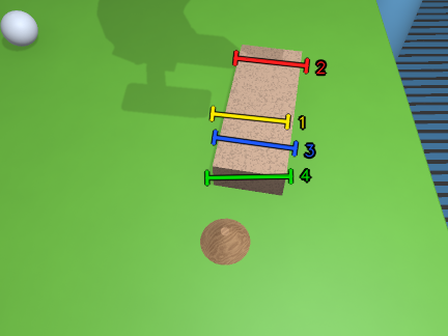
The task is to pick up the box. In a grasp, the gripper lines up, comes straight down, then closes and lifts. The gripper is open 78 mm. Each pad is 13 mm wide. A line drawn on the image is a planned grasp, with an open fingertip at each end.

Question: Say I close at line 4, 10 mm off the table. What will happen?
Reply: It's held firmly, and lifts cleanly.
